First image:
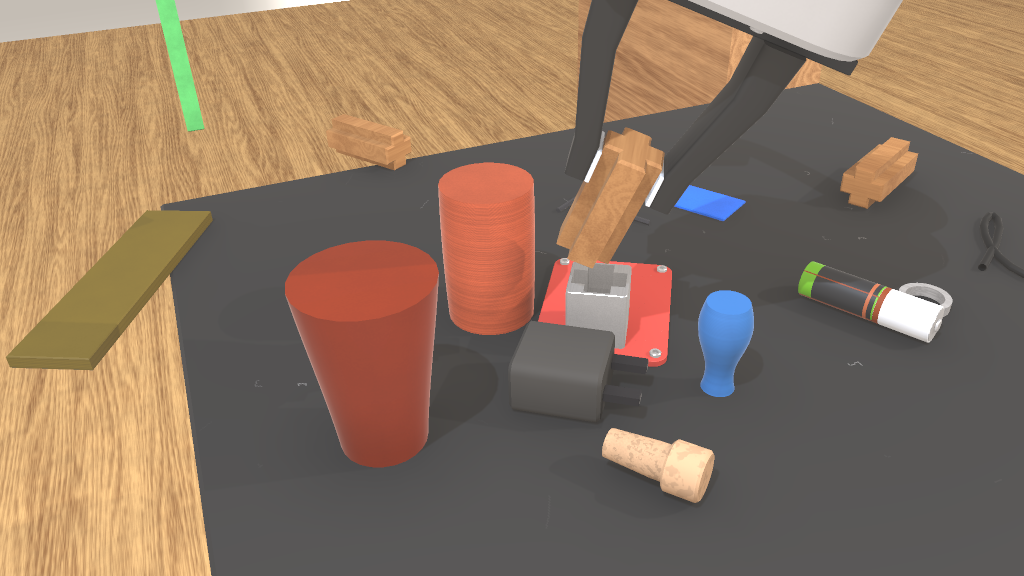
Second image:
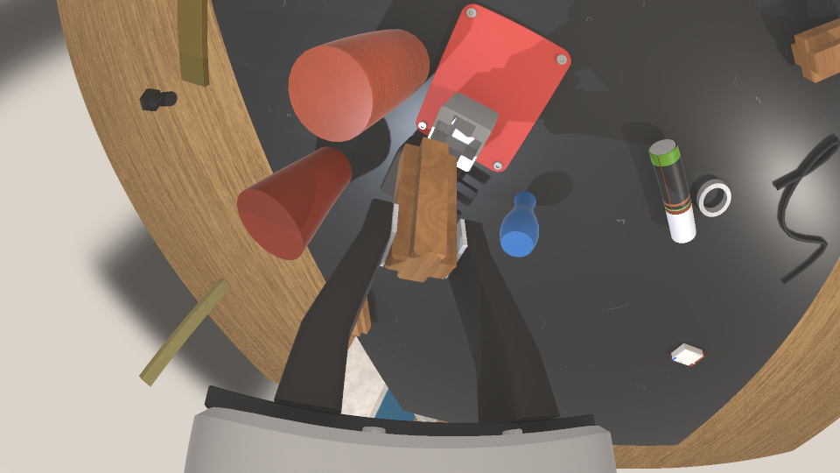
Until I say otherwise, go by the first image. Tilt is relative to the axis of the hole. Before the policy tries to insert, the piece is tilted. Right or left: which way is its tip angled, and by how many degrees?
Left, 20 degrees
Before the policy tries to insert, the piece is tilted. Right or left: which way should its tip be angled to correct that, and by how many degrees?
Right, 20 degrees
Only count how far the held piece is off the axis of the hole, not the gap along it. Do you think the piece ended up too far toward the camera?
Yes
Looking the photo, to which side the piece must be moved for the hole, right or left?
Right
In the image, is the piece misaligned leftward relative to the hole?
Yes
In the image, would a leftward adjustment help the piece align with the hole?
No
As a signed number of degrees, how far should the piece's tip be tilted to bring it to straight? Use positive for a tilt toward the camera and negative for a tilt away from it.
+14°
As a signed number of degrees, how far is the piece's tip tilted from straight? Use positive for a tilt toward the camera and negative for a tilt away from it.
-14°
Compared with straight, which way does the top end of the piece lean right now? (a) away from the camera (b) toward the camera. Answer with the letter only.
b
